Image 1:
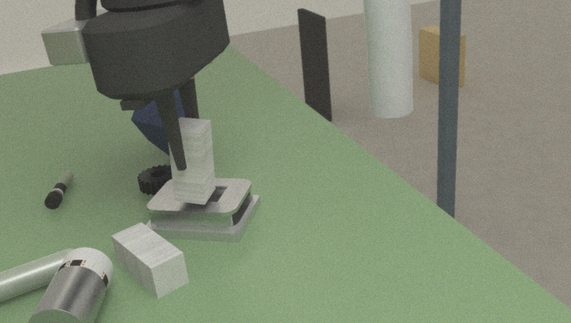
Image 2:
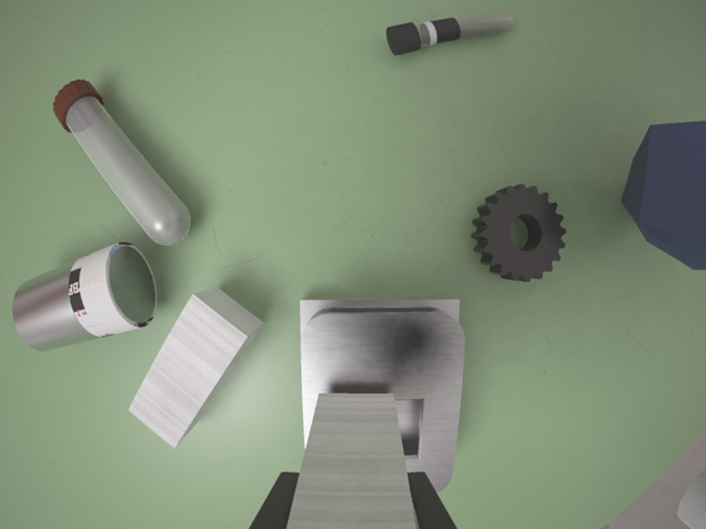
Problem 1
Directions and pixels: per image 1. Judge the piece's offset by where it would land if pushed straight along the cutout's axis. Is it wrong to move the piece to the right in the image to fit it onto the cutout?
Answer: No
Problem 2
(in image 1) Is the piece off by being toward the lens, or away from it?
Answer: Toward the lens, 6.9 mm.
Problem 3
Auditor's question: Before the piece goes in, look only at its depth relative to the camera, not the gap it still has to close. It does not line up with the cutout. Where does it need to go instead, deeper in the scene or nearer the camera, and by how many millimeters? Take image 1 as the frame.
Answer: Deeper in the scene, 6.9 mm
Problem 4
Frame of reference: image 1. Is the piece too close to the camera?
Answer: Yes.
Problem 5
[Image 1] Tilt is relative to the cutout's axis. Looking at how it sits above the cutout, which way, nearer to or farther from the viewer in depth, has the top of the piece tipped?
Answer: Toward the viewer
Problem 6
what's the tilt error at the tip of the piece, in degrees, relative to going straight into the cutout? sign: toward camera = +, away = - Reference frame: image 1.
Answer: -4°
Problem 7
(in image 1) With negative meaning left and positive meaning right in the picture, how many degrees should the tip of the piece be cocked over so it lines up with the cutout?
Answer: 5°
